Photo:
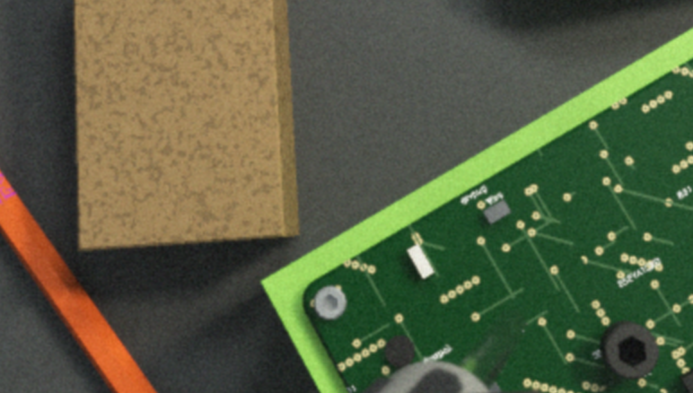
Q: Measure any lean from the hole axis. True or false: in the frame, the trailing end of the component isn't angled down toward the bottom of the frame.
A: False
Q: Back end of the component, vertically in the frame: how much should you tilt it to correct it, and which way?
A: 5°, up
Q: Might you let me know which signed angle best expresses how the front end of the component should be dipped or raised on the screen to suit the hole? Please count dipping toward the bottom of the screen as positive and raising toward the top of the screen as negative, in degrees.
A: +5°
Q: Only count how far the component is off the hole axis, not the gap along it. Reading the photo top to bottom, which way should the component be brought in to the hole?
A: Toward the bottom
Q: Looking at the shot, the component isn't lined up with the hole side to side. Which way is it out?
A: Left
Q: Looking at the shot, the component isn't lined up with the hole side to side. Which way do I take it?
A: Right
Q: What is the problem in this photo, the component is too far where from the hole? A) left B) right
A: A
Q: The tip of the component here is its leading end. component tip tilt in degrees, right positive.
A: 10
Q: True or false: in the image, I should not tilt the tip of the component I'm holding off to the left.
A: False
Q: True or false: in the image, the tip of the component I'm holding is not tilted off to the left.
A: True
